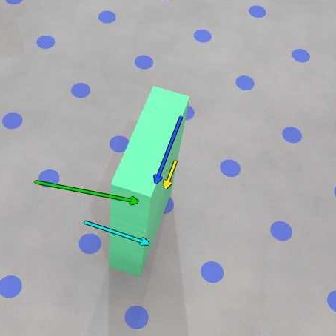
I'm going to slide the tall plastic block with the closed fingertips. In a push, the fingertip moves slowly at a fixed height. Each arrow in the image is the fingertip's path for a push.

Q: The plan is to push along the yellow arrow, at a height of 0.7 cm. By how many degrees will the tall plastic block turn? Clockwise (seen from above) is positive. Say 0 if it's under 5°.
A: 0
